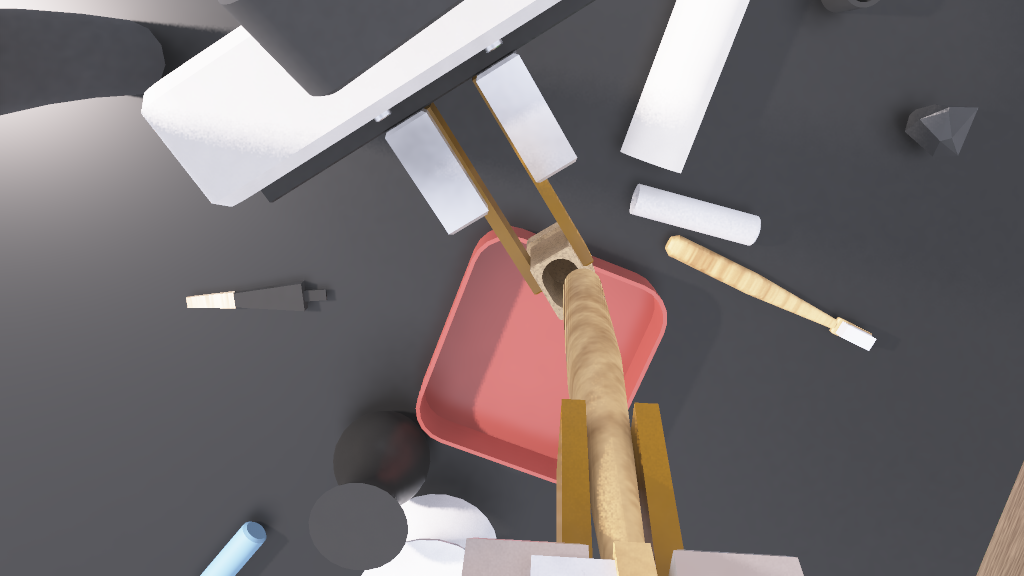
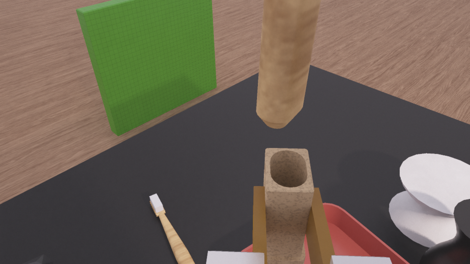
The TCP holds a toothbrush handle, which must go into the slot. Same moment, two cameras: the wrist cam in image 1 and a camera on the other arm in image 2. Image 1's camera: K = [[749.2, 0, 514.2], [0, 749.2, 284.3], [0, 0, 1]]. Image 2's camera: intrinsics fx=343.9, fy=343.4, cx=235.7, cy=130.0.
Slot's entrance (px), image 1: (565,283)
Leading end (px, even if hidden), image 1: (581,291)
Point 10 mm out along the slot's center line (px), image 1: (566,291)
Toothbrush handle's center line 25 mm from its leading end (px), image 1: (585,318)
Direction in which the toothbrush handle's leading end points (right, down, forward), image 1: [0.04, -0.25, 0.97]
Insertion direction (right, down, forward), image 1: [0.03, -0.22, 0.97]
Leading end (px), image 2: (278,119)
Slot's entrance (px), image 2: (288,167)
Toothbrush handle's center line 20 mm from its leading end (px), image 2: (286,52)
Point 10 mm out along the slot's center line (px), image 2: (291,144)
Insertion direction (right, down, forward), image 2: [0.01, 0.77, 0.64]
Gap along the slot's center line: 19.3 mm
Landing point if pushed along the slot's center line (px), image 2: (274,167)
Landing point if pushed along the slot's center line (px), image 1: (577,276)
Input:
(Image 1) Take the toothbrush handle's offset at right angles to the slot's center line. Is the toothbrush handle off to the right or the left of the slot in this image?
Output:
The right
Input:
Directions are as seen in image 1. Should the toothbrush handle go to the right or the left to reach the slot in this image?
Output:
The left
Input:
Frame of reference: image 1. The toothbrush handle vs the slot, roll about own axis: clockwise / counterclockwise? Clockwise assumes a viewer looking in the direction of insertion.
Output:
Clockwise
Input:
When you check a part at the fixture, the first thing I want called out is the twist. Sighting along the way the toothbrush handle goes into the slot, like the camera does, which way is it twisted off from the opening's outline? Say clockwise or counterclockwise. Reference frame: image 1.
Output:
clockwise
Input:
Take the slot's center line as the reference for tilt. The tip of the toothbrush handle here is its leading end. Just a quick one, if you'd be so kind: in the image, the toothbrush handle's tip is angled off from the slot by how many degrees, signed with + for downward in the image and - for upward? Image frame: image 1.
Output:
-2°
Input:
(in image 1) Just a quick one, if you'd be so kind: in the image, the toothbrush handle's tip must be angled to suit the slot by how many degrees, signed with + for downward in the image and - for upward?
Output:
+2°
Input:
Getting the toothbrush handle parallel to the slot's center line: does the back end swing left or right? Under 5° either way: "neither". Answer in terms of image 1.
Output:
neither
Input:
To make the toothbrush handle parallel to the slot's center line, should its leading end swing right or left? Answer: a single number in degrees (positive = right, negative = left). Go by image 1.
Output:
-1
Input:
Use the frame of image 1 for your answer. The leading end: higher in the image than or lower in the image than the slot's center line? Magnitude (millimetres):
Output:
2.3 mm higher
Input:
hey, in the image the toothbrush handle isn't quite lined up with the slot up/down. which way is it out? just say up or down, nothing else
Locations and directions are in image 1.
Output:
up
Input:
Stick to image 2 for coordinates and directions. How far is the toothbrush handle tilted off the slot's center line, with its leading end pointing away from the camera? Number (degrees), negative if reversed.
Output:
-1
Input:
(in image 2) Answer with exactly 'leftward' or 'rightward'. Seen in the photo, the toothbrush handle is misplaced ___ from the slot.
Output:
leftward
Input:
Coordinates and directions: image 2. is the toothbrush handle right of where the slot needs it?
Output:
no
